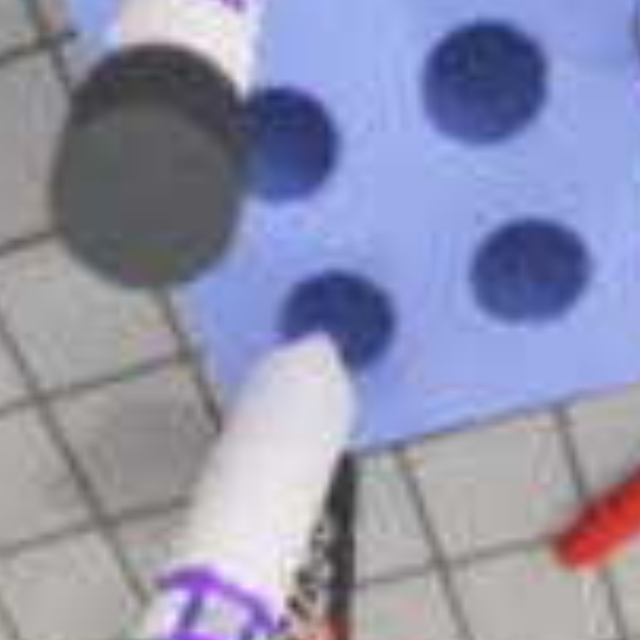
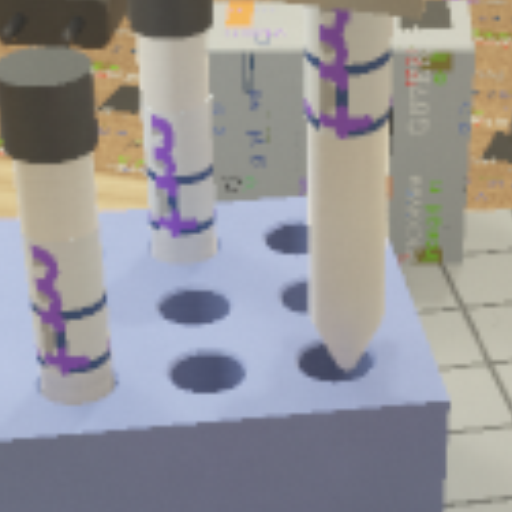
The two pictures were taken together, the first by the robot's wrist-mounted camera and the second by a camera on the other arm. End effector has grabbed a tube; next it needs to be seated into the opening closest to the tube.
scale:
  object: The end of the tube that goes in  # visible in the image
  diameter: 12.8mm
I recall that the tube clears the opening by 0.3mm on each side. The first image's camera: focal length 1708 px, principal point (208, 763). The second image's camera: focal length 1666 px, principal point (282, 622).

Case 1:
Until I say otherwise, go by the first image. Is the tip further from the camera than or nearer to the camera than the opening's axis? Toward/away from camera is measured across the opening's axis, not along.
further
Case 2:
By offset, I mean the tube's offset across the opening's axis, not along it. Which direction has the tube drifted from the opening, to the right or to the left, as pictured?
It has drifted to the left.
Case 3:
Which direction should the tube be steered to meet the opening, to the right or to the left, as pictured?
It should be steered to the right.
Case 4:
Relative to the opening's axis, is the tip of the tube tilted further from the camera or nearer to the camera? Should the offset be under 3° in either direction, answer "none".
none
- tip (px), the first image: (320, 345)
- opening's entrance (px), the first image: (336, 327)
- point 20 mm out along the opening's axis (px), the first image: (330, 420)
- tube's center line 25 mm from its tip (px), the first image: (272, 465)
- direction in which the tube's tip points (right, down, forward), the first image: [0.25, -0.70, 0.67]
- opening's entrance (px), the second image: (335, 359)
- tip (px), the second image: (346, 363)
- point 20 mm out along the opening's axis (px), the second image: (336, 258)
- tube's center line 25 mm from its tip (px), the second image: (347, 250)
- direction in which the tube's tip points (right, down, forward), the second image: [0.03, 0.63, 0.78]
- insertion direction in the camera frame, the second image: [0.02, 0.75, 0.66]
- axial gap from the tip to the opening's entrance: 0 mm
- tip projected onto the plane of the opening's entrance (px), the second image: (346, 365)
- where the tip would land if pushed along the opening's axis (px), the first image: (320, 343)
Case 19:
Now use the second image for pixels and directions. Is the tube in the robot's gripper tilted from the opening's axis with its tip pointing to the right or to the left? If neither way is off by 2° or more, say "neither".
neither
